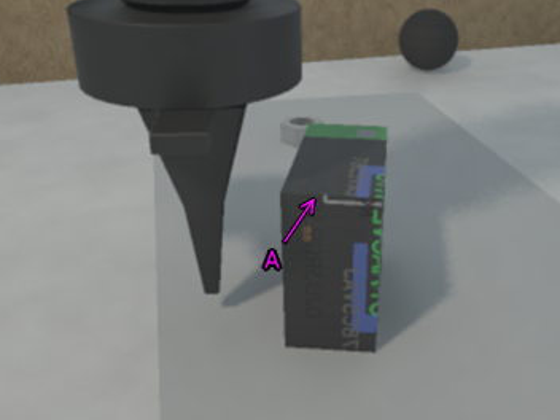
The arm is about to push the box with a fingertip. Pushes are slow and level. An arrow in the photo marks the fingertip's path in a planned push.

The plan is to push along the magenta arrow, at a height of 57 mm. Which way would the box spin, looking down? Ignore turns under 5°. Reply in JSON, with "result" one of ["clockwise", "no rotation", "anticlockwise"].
{"result": "no rotation"}
